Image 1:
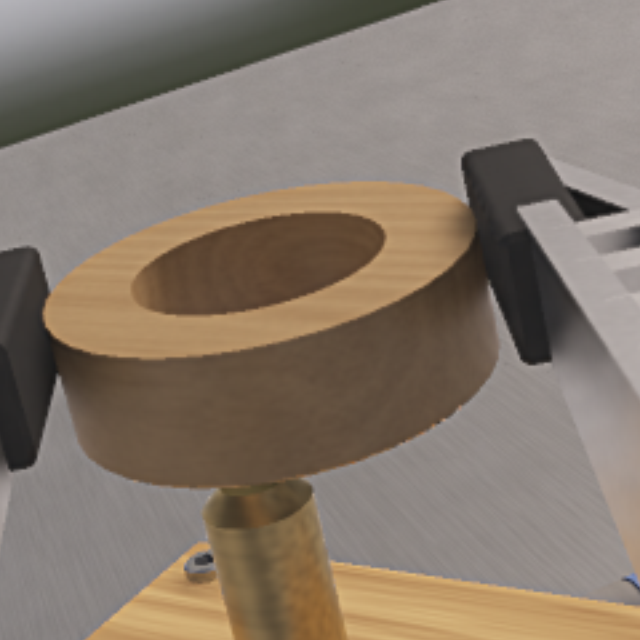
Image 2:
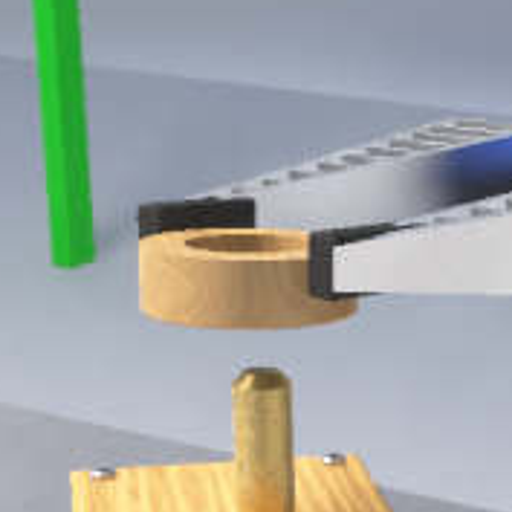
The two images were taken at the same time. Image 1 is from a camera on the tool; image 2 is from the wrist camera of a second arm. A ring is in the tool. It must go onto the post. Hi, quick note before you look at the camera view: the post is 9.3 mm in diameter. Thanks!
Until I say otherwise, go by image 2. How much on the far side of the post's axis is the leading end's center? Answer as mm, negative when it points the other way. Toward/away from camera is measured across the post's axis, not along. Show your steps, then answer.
Image 2: leading end at x=250, y=309, post at x=261, y=370
Image 1: leading end at x=285, y=381, post at x=251, y=479
Let g be the gap along the axis, d the offset away from image 2's camera, and s the offset to the right in image 2
s ≈ -1.3 mm
In image 2 it looks 9.6 mm out along the axis: 0.97 g + 0.23 d = 9.6
In image 1 it looks 4.4 mm across the axis (right is positive): 0.68 d - 0.73 s = 4.4
Solving: g = 8.7 mm, d = 5.1 mm
Answer: 5.1

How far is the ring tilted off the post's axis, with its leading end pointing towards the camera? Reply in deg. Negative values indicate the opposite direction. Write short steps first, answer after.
If it were straight, the ring would be seen about 79° from end-on
It's seen about 80° from end-on
Its back end leans 80 - 79 = 1° away from the camera, so its leading end points towards the camera
Answer: 1

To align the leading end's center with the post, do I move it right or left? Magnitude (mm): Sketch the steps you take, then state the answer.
Leading end at x=250, y=309, post at x=261, y=370
Gap along the axis ≈ 8.7 mm
Pushed straight on, it lands at x=252, y=363
Its miss has a component of 8.6 px left
Scale that way ≈ 6.46 px/mm
Offset = 8.6 / 6.46 = 1.3 mm
Answer: Right, 1.3 mm

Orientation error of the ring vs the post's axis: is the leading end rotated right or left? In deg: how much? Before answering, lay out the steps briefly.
Leading end at x=250, y=309
10 mm back along its center line: x=249, y=244
If it were straight, that would be at x=247, y=245
The difference has a component of 1.2 px right
At about 6.56 px/mm, that's 1.2 / 6.56 = 0.2 mm
Its back end leans asin(0.2 / 10) = 1° that way, so its leading end points left
Answer: Left, 1°
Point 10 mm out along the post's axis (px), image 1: x=224, y=367
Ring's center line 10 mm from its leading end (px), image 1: x=257, y=263
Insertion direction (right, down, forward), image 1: [0.23, 0.94, 0.27]
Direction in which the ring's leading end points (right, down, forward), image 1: [0.22, 0.93, 0.29]
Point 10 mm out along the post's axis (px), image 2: x=258, y=307
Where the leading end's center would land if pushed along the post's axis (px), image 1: x=309, y=480

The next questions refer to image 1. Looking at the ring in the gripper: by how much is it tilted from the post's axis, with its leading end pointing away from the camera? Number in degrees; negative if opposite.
1
